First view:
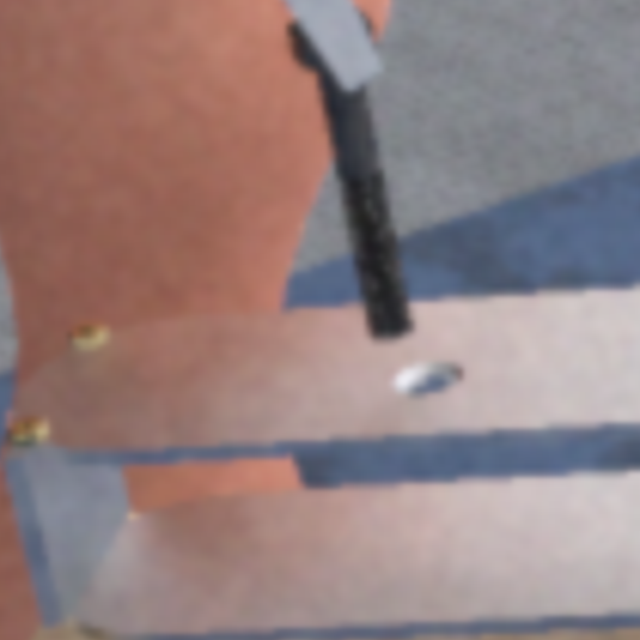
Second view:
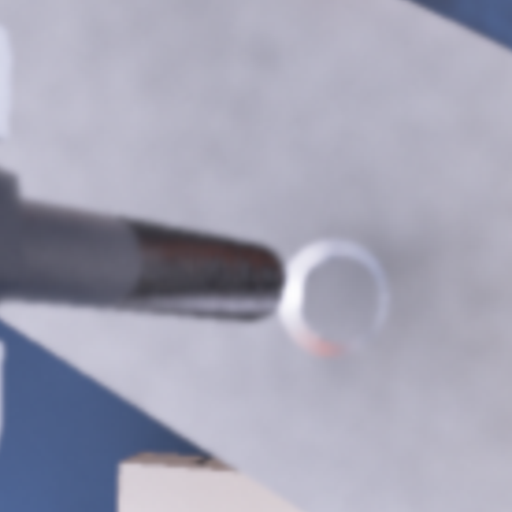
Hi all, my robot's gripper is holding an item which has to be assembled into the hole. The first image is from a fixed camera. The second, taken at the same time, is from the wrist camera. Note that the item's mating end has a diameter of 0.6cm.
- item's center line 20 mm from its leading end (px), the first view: [362, 189]
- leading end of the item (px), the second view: [254, 282]
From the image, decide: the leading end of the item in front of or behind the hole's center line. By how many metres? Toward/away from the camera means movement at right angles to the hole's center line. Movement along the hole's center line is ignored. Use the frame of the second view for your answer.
0.003 m behind
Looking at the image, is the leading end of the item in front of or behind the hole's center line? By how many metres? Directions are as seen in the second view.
0.003 m behind
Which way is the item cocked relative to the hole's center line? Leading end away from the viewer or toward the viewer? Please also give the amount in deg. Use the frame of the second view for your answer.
0°
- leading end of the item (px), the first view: [391, 332]
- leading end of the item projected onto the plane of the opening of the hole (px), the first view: [402, 383]
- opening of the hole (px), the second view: [333, 298]
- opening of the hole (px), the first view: [429, 378]
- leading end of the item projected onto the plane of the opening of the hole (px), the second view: [292, 288]
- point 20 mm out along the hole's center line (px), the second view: [220, 282]
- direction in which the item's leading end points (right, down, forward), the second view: [0.43, -0.05, 0.90]
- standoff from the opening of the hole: 0.007 m
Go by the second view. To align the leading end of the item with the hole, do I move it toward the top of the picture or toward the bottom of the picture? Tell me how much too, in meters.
0.000 m
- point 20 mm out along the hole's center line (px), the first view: [401, 236]
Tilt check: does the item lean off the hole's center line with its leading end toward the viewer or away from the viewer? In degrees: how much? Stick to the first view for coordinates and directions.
0°
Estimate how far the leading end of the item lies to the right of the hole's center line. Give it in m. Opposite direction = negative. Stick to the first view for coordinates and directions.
-0.004
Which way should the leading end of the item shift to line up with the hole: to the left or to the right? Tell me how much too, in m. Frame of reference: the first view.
0.004 m right
